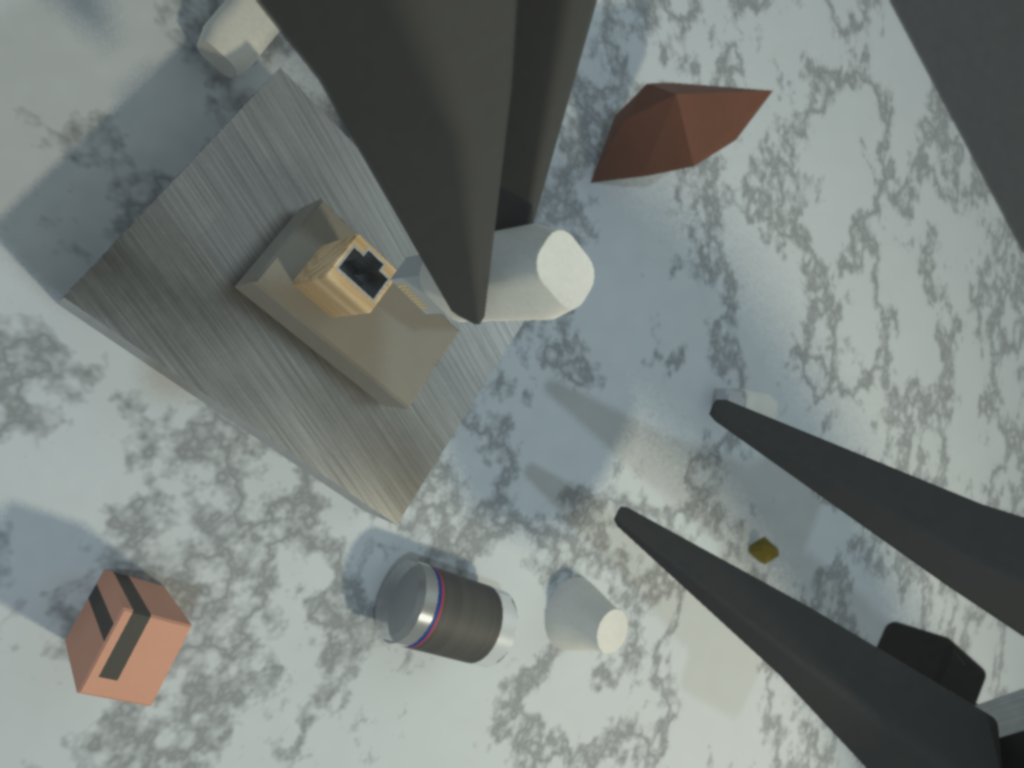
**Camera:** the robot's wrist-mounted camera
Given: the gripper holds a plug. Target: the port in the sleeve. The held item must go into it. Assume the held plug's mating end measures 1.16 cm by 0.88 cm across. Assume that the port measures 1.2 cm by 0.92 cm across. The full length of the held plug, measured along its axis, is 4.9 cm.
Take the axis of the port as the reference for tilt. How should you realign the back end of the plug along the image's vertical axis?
Tilt it up

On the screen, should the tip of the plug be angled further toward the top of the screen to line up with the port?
No

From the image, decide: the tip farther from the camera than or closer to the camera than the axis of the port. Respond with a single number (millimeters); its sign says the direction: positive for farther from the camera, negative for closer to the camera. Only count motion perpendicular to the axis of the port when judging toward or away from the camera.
-2.2

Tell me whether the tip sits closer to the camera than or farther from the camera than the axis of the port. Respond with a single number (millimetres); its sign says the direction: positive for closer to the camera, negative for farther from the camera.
2.2

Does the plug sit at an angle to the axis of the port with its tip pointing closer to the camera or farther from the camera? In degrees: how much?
1.1° closer

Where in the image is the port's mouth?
[363, 273]

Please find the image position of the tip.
[415, 285]

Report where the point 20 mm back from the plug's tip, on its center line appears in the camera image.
[467, 280]

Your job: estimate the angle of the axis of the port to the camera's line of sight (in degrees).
25.8

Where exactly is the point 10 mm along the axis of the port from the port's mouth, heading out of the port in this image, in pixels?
[381, 269]

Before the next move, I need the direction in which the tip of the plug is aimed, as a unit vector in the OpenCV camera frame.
[-0.63, -0.06, 0.78]

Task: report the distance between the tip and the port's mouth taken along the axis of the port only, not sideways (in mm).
28.9

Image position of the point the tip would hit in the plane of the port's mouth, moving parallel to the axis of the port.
[360, 294]

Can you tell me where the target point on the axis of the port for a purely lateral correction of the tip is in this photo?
[419, 261]

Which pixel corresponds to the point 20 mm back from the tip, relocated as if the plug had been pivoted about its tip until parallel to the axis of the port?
[465, 277]
